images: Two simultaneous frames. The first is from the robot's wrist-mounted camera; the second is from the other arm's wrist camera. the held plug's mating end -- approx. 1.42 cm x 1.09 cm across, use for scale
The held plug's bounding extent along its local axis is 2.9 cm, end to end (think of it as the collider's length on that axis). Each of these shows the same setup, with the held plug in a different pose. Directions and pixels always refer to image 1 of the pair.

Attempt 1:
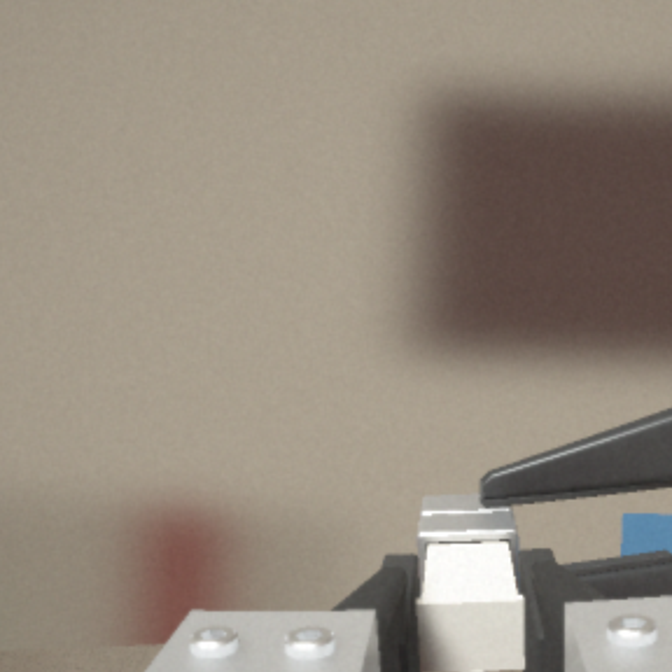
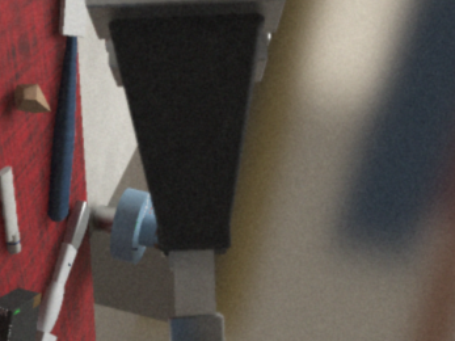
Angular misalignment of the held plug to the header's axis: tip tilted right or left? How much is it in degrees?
0°
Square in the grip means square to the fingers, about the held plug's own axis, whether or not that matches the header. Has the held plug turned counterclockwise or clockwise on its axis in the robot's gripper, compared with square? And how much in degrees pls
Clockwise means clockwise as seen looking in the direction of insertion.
0°
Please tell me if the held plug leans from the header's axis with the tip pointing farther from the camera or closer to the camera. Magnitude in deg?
0°
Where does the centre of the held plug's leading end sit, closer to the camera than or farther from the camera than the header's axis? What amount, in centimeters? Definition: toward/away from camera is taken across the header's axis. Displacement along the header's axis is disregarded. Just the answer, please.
0.0 cm

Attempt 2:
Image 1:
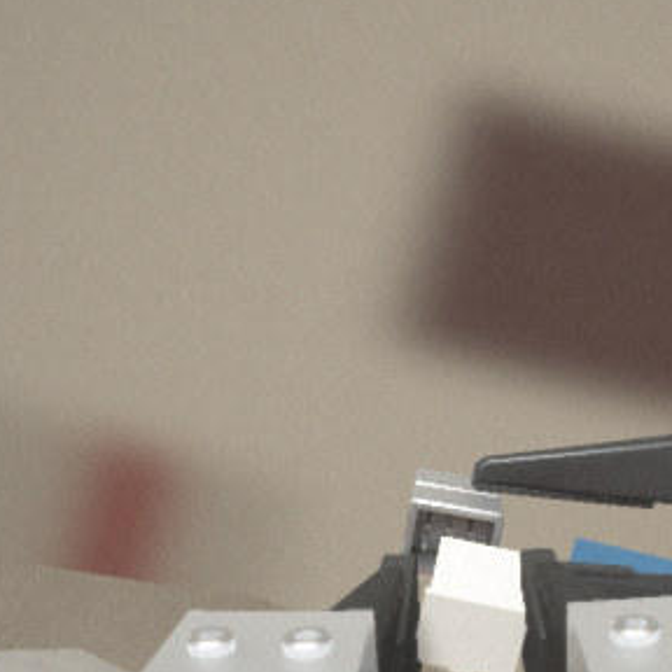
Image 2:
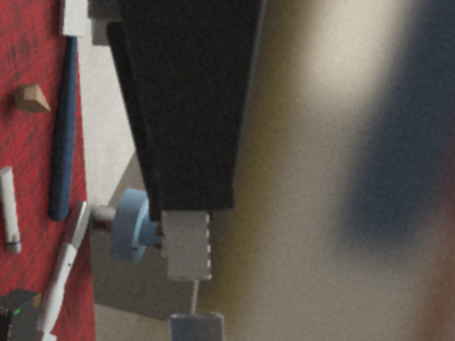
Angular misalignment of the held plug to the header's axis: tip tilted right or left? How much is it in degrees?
Right, 3°
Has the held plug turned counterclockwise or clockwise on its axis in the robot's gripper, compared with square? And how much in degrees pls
Clockwise, 14°
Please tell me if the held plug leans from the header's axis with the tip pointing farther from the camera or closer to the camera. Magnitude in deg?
0°
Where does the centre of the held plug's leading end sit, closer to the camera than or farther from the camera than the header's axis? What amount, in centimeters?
Farther, 0.2 cm

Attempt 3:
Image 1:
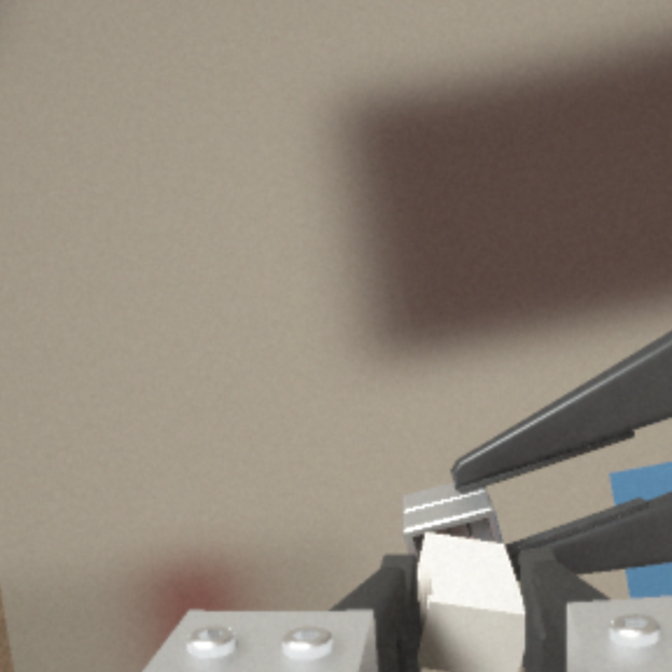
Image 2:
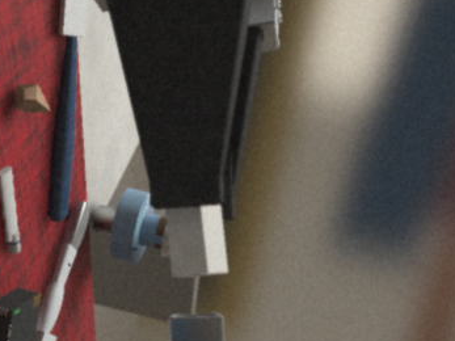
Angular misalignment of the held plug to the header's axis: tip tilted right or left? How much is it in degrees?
0°
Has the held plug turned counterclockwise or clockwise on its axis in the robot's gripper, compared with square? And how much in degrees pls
Clockwise, 14°
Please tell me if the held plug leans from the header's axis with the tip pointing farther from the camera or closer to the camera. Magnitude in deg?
Closer, 4°
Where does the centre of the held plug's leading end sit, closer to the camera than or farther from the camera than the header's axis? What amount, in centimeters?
Closer, 0.2 cm

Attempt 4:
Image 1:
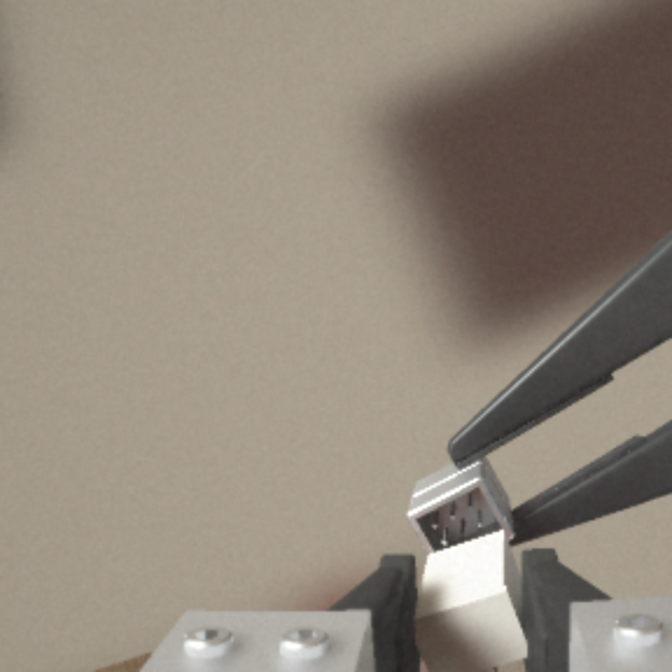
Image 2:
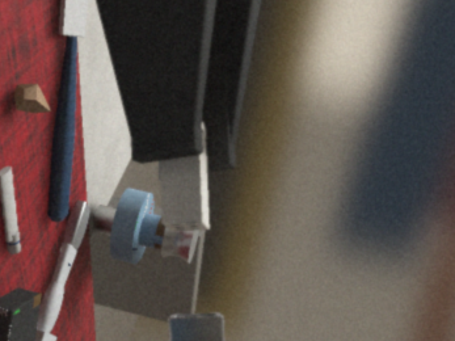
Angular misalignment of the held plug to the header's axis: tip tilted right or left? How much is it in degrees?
Right, 2°
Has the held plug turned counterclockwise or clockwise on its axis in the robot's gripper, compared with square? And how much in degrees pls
Counterclockwise, 18°
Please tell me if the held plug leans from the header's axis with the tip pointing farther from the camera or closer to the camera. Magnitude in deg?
Closer, 1°
